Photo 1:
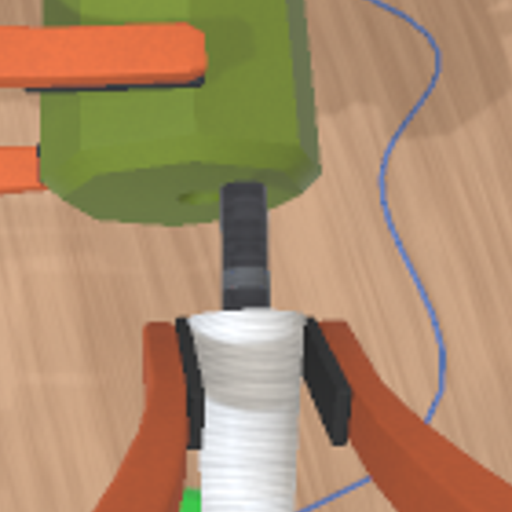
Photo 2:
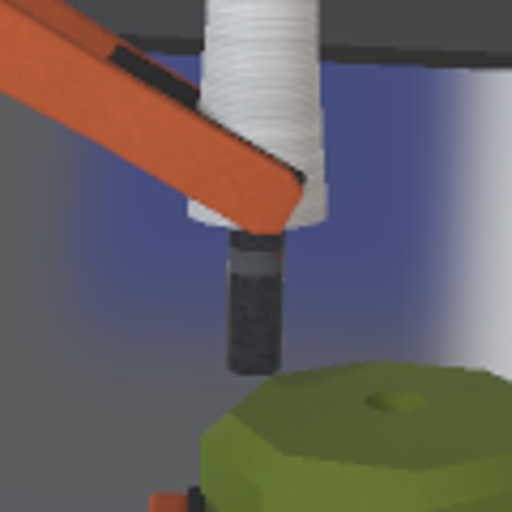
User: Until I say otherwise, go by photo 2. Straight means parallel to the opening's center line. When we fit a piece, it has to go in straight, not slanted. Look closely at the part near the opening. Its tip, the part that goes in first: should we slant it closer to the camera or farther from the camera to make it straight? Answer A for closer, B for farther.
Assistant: A
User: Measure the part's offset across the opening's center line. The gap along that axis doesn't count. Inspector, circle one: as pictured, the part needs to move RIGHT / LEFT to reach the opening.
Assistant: Right
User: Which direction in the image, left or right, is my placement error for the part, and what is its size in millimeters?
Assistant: Left, 13.7 mm
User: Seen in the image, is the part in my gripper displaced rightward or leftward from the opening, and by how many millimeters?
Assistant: Leftward, 13.7 mm
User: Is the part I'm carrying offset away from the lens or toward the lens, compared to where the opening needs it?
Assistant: It's offset away from the lens.
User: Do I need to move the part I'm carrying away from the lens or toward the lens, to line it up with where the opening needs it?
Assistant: I need to move it toward the lens.
